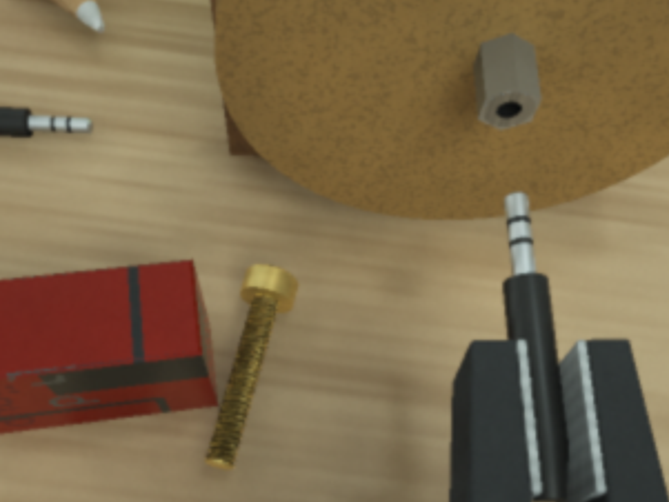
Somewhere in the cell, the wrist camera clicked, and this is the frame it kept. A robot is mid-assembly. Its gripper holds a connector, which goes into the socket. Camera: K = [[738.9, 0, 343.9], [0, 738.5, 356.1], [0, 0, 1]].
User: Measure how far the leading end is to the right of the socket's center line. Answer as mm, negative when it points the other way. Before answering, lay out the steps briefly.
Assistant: Leading end at (515, 196), socket at (509, 109)
Gap along the axis ≈ 16.4 mm
Pushed straight in, it lands at (505, 106)
Its miss has a component of 2.9 px left
Scale that way ≈ 6.58 px/mm
Offset = 2.9 / 6.58 = 0.4 mm
Answer: -0.4

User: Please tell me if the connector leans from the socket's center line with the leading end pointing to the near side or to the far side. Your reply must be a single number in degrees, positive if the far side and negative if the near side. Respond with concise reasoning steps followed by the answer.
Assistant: If it were straight, the connector would be seen about 58° from end-on
It's seen about 60° from end-on
Its tail end leans 60 - 58 = 2° to the far side, so its leading end points to the near side
Answer: -2

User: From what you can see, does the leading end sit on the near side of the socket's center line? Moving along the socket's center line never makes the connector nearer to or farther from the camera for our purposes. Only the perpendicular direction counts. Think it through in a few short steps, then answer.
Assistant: Leading end at (515, 196), socket at (509, 109)
Gap along the axis ≈ 16.4 mm
Pushed straight in, it lands at (505, 106)
Its miss has a component of 4.2 px to the near side
Scale that way ≈ 4.1 px/mm
Offset = 4.2 / 4.1 = 1.0 mm
Answer: yes

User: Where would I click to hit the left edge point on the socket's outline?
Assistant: (496, 112)

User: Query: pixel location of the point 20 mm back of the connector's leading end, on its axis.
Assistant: (529, 321)

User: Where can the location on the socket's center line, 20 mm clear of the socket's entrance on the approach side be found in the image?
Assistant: (521, 219)

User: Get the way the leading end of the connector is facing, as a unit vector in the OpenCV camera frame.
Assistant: [-0.02, -0.95, 0.32]

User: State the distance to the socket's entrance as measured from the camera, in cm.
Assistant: 12.6 cm

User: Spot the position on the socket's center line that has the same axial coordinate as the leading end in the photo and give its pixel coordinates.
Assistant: (519, 199)
